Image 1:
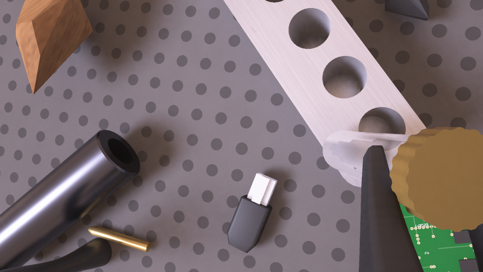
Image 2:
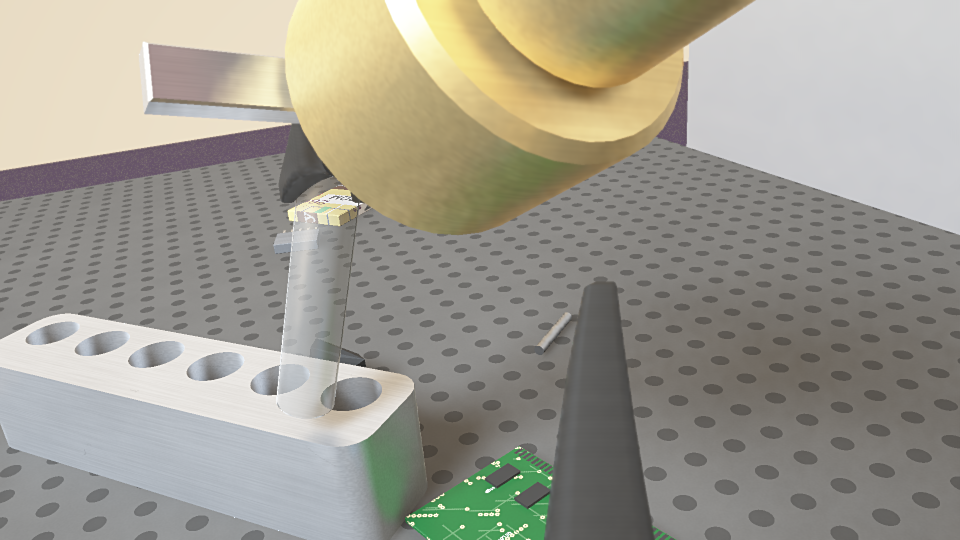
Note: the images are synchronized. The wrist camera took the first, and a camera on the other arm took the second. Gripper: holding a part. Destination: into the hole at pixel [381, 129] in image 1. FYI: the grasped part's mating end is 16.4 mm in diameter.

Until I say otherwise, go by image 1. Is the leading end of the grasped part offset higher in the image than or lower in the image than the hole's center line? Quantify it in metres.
Lower, 0.009 m

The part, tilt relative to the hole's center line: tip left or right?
Left

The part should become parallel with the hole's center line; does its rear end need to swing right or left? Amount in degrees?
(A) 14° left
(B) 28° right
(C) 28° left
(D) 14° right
A

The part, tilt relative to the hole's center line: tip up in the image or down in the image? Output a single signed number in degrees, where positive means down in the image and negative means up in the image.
-5

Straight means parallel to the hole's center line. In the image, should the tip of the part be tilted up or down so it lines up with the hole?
down
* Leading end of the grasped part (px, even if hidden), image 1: [341, 150]
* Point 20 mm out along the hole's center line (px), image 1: [389, 125]
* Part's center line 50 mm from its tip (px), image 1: [391, 162]
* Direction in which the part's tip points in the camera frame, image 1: [0.00, -0.03, 1.00]
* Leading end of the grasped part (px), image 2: [305, 404]
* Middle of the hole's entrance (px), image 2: [351, 393]
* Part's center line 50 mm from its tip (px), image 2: [323, 243]
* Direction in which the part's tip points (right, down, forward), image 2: [-0.17, 0.93, 0.33]
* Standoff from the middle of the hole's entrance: 0.008 m
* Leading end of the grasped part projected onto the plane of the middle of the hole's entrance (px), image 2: [309, 427]
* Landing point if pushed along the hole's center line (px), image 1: [340, 150]

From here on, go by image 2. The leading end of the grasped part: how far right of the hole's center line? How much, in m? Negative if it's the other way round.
-0.014

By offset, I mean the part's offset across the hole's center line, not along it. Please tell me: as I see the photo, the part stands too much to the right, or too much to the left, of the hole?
Too much to the left

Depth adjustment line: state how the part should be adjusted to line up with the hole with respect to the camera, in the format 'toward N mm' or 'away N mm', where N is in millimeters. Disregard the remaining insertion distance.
away 14 mm

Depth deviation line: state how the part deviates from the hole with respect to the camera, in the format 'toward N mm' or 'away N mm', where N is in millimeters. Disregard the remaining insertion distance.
toward 14 mm
